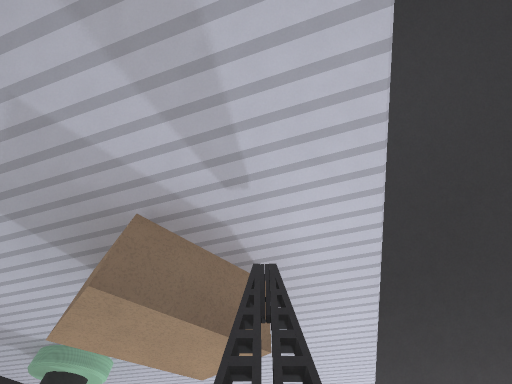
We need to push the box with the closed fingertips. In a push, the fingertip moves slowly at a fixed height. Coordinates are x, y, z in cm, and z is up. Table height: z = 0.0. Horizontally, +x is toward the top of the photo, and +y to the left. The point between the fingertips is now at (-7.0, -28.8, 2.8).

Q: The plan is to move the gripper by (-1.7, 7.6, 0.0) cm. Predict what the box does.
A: It slides, and turns counterclockwise by about 25° (seen from above).
